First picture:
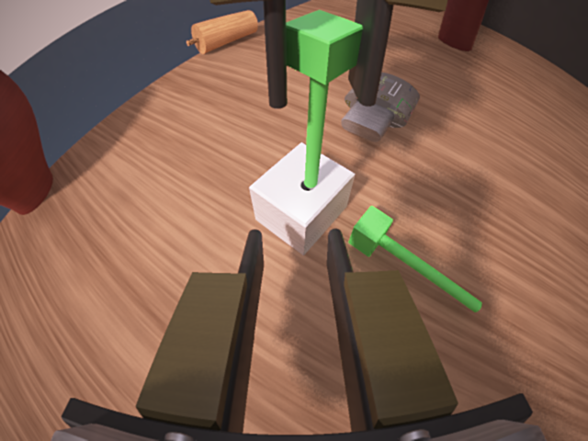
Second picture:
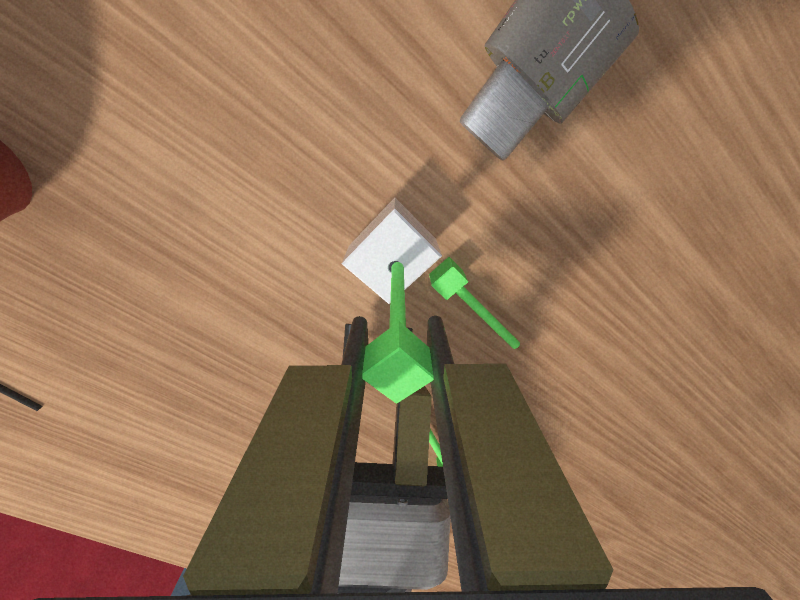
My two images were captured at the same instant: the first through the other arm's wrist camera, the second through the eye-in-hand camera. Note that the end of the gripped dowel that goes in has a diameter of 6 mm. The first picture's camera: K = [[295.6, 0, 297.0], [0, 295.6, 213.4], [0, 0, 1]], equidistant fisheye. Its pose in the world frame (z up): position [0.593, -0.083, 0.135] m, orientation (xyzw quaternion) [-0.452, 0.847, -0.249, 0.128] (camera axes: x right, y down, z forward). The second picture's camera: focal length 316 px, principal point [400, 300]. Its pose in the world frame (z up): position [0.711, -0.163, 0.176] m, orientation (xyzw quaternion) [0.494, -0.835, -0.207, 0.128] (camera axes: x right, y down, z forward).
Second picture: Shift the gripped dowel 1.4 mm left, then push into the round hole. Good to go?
No. Swing the gripped dowel's back end 4 deg closer to the camera, pivoting on its tip. Then make that move, and slide it straight in.
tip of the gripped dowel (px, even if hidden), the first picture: [310, 183]
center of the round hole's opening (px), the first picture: [307, 184]
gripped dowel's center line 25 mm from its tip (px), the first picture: [314, 146]
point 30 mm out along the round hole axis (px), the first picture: [310, 135]
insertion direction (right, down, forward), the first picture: [-0.01, 0.54, 0.84]
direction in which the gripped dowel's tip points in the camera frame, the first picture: [-0.01, 0.48, 0.87]
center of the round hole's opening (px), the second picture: [394, 267]
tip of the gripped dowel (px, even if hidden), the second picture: [397, 266]
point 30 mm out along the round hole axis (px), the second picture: [394, 295]
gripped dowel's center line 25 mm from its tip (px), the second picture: [397, 292]
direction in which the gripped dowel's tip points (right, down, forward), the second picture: [-0.01, -0.52, 0.85]
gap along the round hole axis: 0.3 mm
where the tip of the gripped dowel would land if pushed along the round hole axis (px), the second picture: [397, 266]
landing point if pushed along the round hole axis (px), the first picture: [310, 183]

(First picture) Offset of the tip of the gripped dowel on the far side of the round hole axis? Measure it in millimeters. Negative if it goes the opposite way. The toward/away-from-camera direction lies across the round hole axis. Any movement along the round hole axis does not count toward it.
0.7

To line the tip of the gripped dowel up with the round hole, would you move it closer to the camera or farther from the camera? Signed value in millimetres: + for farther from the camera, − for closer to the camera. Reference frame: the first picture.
-0.7

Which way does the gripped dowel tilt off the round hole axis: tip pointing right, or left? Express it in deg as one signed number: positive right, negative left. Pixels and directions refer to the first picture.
0
